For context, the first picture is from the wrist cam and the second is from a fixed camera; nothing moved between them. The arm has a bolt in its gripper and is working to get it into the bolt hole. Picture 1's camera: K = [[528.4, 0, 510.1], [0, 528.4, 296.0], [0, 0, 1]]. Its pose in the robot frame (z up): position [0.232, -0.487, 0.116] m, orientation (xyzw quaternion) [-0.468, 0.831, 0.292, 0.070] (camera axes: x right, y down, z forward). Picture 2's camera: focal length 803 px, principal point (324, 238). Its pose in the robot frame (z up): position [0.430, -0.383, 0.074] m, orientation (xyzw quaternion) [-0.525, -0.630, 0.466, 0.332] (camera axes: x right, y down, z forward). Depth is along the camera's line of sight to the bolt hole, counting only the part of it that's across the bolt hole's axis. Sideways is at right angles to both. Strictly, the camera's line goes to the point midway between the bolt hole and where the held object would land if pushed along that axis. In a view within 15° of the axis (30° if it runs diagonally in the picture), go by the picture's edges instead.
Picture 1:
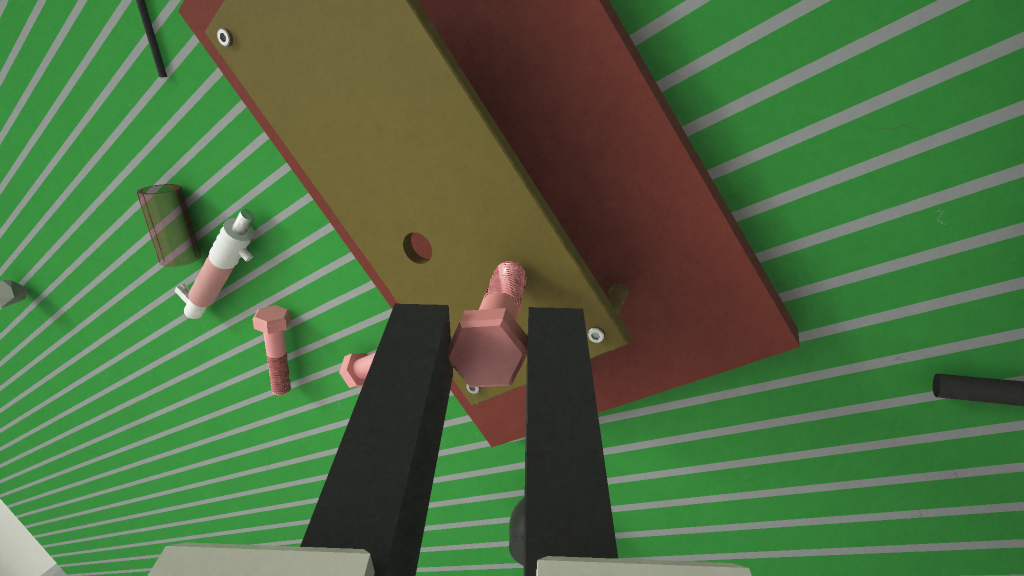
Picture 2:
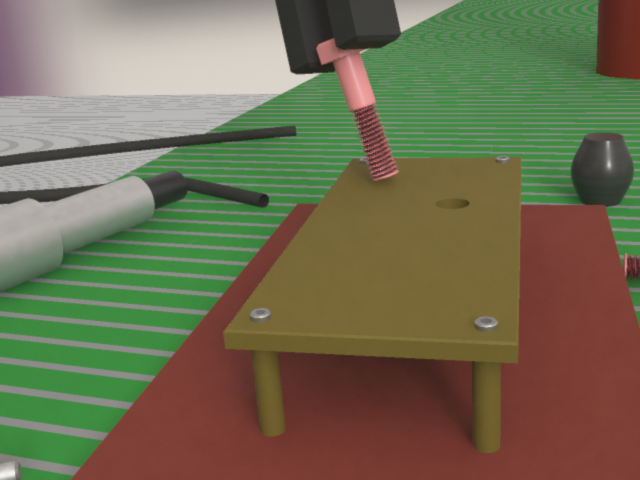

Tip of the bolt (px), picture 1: (510, 276)
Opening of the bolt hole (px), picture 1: (417, 248)
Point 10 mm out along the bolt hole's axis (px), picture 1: (395, 262)
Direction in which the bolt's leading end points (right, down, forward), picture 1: [0.10, -0.37, 0.92]
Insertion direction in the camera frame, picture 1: [0.39, -0.42, 0.82]
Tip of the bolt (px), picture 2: (385, 176)
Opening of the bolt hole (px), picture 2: (452, 203)
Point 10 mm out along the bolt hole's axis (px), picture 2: (452, 165)
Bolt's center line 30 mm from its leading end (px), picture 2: (351, 72)
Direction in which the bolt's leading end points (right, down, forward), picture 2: [0.33, 0.93, 0.17]
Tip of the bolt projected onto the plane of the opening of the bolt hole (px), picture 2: (386, 183)
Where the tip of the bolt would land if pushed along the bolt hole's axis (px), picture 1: (513, 273)
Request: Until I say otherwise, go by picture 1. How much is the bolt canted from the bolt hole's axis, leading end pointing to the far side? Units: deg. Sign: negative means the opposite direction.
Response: +16
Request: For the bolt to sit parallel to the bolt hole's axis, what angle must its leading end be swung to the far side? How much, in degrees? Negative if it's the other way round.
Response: -16
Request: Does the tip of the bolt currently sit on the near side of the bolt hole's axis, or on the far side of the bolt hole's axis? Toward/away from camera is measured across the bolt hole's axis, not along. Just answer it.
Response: Near side
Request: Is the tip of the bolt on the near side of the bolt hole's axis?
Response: Yes
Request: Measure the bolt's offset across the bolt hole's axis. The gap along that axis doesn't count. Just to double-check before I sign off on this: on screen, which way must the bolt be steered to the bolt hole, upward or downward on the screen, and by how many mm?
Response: Upward, 19.3 mm
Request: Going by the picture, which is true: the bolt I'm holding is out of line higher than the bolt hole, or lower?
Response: lower
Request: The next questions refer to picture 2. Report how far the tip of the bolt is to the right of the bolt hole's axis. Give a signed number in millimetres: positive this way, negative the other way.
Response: -17.5
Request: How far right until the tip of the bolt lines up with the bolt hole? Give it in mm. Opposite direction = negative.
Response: +17.5
